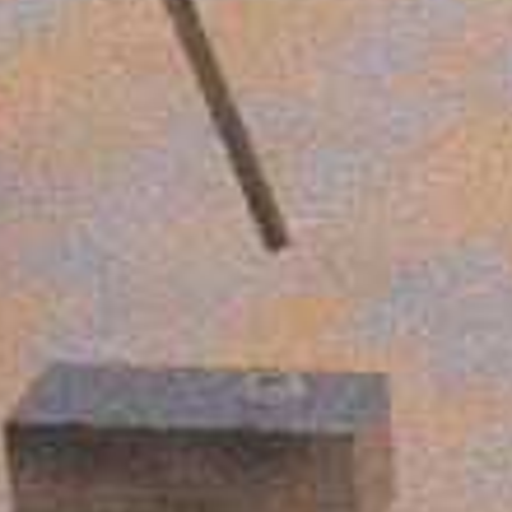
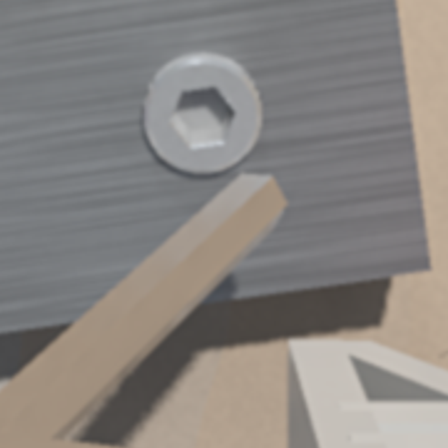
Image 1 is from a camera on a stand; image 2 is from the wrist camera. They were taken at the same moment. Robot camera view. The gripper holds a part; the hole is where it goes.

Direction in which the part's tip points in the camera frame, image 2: [0.33, -0.26, 0.91]
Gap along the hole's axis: 22.5 mm
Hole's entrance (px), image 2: [202, 116]
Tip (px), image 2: [258, 200]
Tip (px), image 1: [280, 248]
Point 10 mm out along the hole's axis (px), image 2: [204, 145]
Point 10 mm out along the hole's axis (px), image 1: [267, 321]

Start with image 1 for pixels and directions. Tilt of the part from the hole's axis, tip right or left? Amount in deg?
Right, 19°
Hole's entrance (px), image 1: [272, 380]
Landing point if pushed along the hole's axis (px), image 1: [290, 385]
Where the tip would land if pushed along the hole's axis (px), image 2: [248, 130]
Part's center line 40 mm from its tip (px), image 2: [55, 392]

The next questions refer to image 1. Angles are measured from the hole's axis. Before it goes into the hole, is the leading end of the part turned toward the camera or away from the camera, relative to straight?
toward
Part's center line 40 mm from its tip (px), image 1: [179, 6]

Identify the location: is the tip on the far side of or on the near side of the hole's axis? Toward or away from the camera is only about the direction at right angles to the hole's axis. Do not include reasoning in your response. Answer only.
Near side

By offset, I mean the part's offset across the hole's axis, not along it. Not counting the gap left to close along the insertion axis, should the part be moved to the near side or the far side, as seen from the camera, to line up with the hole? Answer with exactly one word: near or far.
far

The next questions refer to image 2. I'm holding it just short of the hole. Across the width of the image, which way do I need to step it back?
To the left.

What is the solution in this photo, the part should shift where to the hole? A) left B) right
A
